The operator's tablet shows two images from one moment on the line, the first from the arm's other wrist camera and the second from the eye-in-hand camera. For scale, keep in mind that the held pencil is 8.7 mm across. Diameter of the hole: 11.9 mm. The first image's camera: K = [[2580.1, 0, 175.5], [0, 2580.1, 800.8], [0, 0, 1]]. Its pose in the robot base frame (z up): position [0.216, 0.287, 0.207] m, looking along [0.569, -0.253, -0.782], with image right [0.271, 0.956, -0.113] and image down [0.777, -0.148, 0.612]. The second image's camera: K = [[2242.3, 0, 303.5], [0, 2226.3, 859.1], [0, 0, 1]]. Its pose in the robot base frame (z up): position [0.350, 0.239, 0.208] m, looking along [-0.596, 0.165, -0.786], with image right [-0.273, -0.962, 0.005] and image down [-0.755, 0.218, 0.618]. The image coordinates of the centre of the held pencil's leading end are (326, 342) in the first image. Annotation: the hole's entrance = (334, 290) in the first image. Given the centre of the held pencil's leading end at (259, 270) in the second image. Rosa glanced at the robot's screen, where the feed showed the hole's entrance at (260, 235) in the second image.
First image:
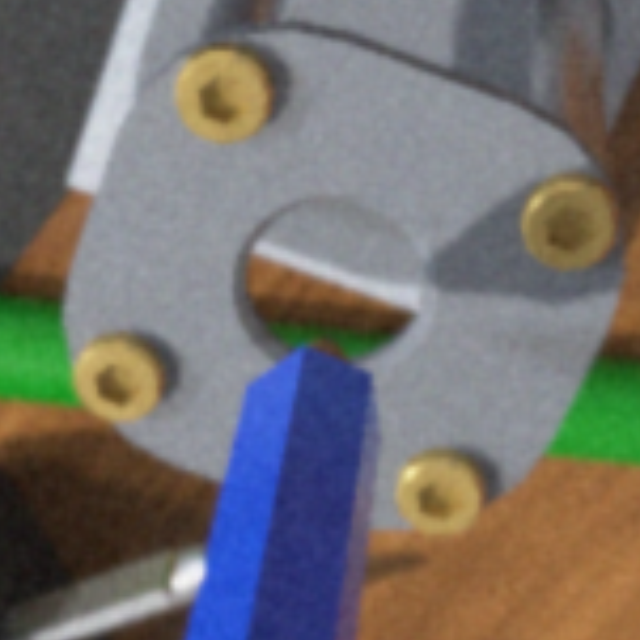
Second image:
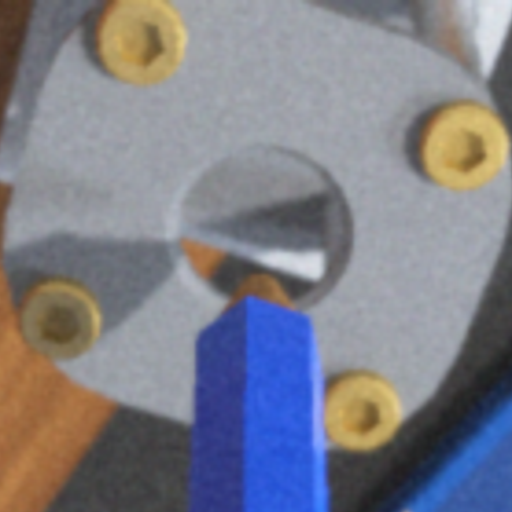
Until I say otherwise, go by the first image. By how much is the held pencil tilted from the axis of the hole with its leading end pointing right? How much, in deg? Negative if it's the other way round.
1
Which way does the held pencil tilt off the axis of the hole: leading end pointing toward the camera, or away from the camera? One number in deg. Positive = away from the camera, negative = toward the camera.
6
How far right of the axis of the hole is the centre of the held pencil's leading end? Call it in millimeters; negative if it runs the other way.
0.0
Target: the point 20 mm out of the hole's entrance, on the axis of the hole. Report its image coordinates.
(312, 444)
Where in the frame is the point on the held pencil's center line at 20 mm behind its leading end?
(302, 477)
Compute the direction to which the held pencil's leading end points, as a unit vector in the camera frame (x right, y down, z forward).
[0.12, -0.53, 0.84]
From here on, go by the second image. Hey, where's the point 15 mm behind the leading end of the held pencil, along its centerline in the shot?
(259, 386)
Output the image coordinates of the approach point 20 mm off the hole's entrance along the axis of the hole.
(257, 357)
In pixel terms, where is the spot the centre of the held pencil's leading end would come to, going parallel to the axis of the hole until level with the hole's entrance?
(260, 231)
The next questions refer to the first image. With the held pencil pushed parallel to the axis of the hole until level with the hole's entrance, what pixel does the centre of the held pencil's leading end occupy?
(333, 293)
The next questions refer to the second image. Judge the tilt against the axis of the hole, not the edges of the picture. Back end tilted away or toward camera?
away
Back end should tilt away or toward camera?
toward
